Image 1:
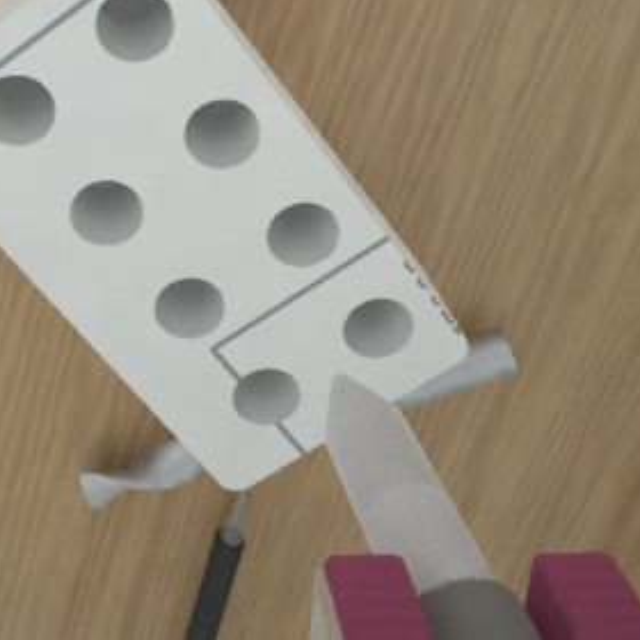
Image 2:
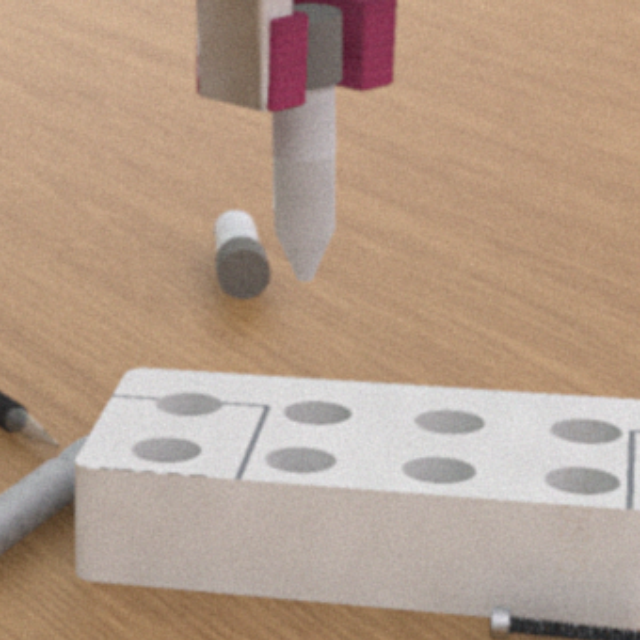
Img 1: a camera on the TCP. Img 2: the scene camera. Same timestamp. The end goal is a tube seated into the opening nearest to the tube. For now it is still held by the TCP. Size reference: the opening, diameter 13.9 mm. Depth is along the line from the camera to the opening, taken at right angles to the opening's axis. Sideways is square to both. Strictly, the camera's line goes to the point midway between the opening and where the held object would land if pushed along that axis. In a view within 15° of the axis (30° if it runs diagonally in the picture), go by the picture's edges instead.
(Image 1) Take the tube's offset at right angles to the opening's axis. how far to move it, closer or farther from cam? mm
closer, 2 mm
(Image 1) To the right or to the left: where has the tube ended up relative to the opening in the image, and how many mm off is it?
To the left, 3 mm
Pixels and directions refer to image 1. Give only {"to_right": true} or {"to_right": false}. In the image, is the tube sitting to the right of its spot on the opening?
{"to_right": false}
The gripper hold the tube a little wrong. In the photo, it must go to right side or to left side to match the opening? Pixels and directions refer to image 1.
Right side
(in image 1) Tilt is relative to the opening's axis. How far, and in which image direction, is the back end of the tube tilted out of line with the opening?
4° to the right
